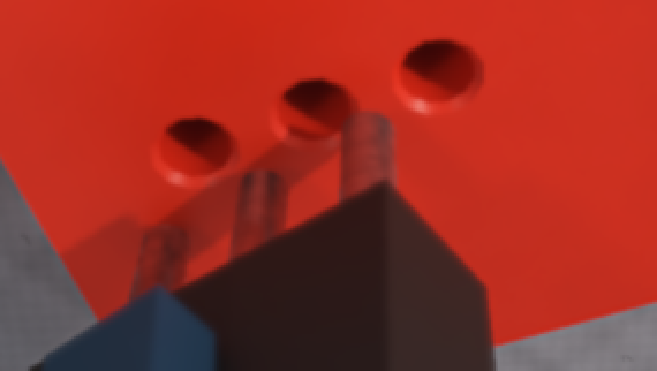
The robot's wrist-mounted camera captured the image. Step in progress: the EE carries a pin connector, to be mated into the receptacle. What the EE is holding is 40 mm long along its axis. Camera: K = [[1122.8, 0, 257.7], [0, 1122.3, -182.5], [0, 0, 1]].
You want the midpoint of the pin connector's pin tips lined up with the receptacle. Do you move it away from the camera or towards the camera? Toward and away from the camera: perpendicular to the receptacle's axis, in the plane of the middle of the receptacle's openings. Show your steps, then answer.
Leading end at [264, 189], receptacle at [314, 115]
Gap along the axis ≈ 2.6 mm
Pushed straight in, it lands at [263, 170]
Its miss has a component of 52.8 px away from the camera
Scale that way ≈ 8.54 px/mm
Offset = 52.8 / 8.54 = 6.2 mm
=> towards

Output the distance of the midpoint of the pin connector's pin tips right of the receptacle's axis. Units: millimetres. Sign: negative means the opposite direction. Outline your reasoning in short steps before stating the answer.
Leading end at [264, 189], receptacle at [314, 115]
Gap along the axis ≈ 2.6 mm
Pushed straight in, it lands at [263, 170]
Its miss has a component of 53.1 px left
Scale that way ≈ 10.64 px/mm
Offset = 53.1 / 10.64 = 5.0 mm
=> -5.0

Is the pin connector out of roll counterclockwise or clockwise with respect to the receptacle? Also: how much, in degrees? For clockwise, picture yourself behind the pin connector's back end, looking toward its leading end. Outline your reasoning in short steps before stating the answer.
Across its leading end, its midline runs from [150, 251] to [387, 120]
Matched to the receptacle, that would run from [126, 221] to [410, 155]
So it's rolled about 18° counterclockwise
=> counterclockwise, 18 deg

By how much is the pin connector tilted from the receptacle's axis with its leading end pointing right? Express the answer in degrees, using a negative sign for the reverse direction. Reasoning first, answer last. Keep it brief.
Leading end at [264, 189]
10 mm back along its center line: [253, 273]
If it were straight, that would be at [264, 271]
The difference has a component of 11.3 px left
At about 11.77 px/mm, that's 11.3 / 11.77 = 1.0 mm
Its back end leans asin(1.0 / 10) = 6° that way, so its leading end points right
=> 6
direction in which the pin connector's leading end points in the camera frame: [0.09, -0.42, 0.90]
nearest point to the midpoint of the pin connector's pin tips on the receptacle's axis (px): [316, 133]
